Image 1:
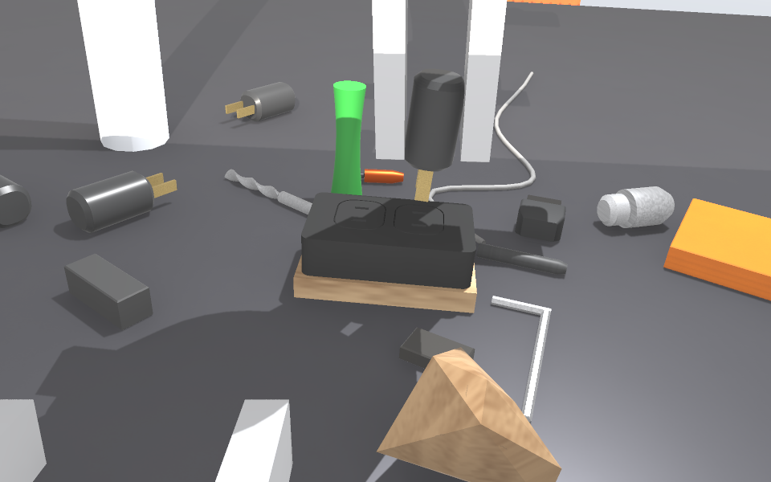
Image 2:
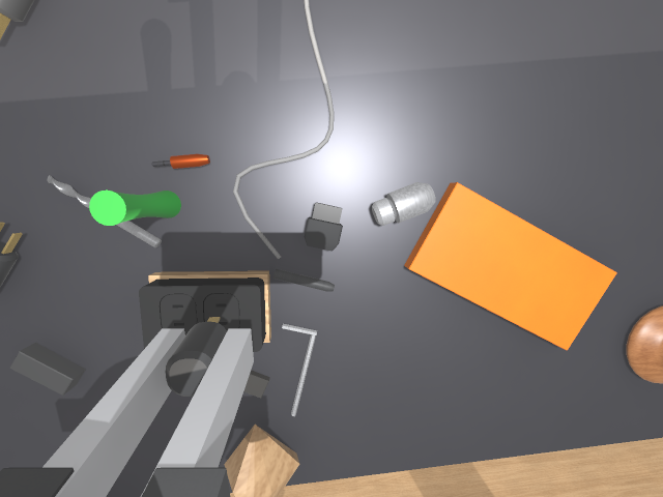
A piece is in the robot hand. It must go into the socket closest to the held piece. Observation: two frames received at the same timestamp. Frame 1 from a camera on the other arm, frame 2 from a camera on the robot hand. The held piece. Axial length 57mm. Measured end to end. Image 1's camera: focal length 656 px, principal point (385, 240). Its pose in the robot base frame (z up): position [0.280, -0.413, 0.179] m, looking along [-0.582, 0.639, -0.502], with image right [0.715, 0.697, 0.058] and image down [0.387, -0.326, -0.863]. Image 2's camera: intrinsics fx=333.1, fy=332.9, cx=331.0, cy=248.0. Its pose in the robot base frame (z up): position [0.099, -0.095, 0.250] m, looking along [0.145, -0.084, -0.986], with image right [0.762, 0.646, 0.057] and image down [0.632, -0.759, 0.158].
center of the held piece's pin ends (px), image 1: (421, 194)
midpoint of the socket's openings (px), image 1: (419, 219)
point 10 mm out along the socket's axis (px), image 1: (420, 200)
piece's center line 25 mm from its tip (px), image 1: (429, 145)
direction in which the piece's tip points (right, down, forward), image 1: [-0.12, 0.84, 0.52]
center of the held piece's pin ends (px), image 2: (215, 327)
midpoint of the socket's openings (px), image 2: (221, 314)
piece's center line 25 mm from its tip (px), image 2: (205, 345)
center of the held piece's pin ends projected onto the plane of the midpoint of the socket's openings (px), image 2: (221, 318)
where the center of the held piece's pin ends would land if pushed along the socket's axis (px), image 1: (418, 222)
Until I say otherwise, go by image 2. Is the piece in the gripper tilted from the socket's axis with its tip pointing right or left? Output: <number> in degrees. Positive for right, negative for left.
-4
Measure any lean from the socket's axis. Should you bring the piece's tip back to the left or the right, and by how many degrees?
The right, 4°
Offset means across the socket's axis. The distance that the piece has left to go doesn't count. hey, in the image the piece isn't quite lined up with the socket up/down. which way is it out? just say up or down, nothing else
down
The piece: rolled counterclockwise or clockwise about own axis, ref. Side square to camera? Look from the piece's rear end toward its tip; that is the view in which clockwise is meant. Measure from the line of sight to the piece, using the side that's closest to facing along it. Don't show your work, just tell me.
counterclockwise
